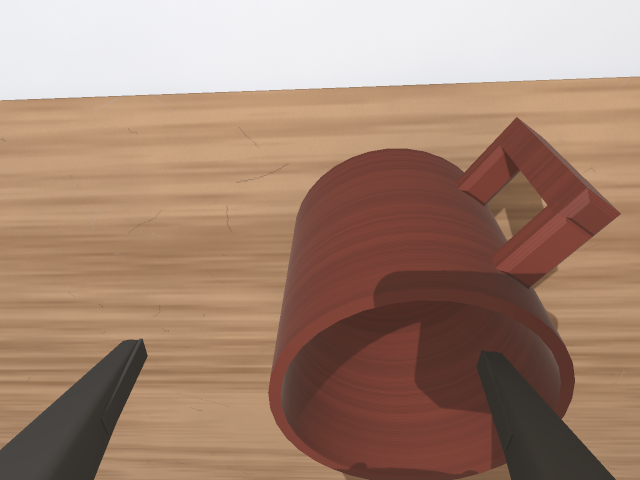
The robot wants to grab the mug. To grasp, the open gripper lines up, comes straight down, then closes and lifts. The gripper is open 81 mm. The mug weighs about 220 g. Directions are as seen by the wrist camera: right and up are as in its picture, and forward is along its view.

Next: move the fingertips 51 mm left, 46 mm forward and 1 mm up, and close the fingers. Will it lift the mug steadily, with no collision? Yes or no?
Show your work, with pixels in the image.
Open fingertips: [51, 313] and [283, 320]
Their height above the table: 51 mm
Way in: a finger hits the mug at [272, 406].
Answer: No

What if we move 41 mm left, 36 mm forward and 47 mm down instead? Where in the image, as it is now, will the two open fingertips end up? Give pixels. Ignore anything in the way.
[62, 464] and [311, 474]

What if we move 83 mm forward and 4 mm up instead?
[220, 292] and [409, 298]

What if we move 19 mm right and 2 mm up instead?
[224, 338] and [559, 349]

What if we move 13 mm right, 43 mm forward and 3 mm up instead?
[233, 308] and [473, 315]
